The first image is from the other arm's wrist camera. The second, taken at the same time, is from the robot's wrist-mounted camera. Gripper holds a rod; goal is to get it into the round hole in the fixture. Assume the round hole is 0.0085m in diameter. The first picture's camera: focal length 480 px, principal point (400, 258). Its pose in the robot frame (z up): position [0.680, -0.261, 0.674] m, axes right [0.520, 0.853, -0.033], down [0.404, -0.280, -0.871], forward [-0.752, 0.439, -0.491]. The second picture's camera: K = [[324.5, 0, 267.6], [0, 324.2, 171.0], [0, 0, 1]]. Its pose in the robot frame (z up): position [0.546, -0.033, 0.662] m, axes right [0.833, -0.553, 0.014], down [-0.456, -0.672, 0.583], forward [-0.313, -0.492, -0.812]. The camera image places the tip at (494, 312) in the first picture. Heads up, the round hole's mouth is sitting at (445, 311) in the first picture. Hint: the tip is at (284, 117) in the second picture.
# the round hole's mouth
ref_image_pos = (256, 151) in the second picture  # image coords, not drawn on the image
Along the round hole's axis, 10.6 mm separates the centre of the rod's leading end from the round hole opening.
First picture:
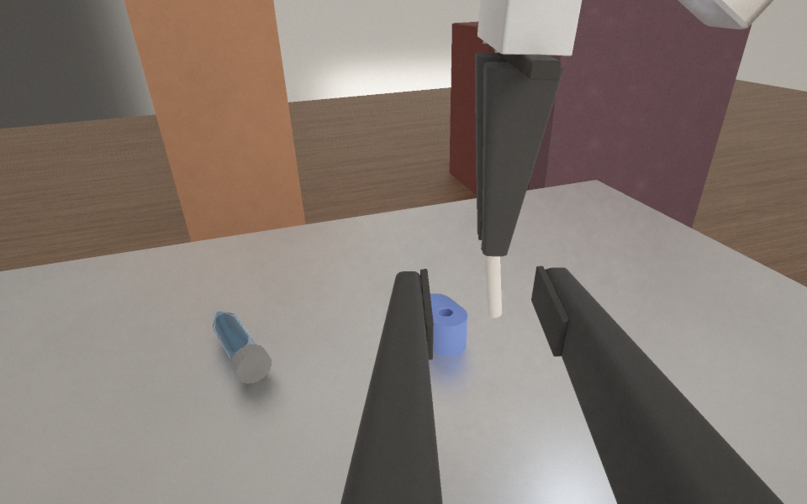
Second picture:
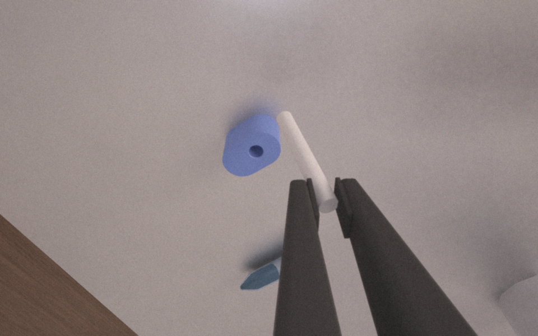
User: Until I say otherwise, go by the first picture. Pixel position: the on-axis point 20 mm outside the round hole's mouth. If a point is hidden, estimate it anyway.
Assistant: (446, 284)
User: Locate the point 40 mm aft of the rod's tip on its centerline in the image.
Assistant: (492, 262)
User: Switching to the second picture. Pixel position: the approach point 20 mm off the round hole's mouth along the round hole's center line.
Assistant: (255, 171)
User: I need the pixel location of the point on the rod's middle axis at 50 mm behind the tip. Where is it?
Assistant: (317, 184)
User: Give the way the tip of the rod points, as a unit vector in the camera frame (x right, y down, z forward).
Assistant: [-0.24, -0.66, 0.71]
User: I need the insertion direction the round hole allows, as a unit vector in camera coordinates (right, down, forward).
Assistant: [-0.01, -0.58, 0.81]
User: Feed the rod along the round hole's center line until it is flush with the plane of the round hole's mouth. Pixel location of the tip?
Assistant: (283, 109)
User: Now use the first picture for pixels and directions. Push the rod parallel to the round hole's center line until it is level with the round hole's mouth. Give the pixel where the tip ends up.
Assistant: (493, 327)
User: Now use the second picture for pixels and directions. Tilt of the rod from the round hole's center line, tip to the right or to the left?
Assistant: Left
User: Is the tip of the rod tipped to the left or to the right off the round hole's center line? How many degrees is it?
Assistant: Left, 13°
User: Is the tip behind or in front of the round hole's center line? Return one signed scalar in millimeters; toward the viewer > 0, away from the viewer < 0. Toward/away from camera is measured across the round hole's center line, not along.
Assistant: +26.9
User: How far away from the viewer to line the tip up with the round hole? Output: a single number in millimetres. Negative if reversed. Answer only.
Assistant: +26.9
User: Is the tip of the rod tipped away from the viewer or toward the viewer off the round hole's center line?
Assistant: Toward
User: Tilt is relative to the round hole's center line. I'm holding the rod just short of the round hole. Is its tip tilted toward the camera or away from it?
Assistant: Toward the camera.
